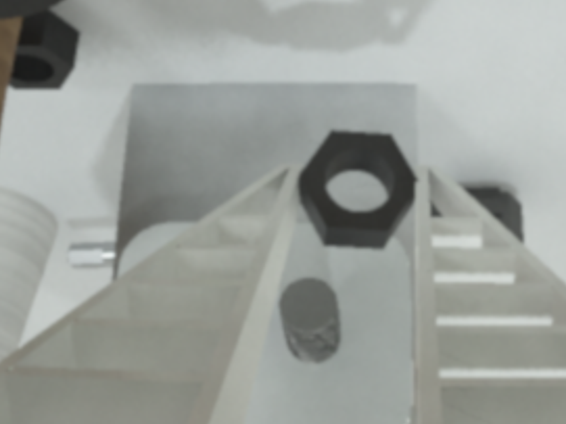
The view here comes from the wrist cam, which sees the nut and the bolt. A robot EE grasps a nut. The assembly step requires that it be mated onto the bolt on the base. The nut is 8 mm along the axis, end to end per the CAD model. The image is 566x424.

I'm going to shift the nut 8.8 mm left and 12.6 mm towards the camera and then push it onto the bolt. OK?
No. Tilt the nut's rear end 4.5° left and 2.6° away from the camera, pivoting on its leading end. Then make that move, and guide it straight on.
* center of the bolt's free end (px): x=308, y=304
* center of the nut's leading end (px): x=355, y=200
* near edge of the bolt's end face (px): x=310, y=332
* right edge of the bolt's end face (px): x=337, y=302
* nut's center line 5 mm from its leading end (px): x=357, y=188
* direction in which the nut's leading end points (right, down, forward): [-0.15, 0.36, 0.92]
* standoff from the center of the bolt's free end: 11.3 mm
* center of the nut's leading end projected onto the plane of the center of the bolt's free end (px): x=355, y=229
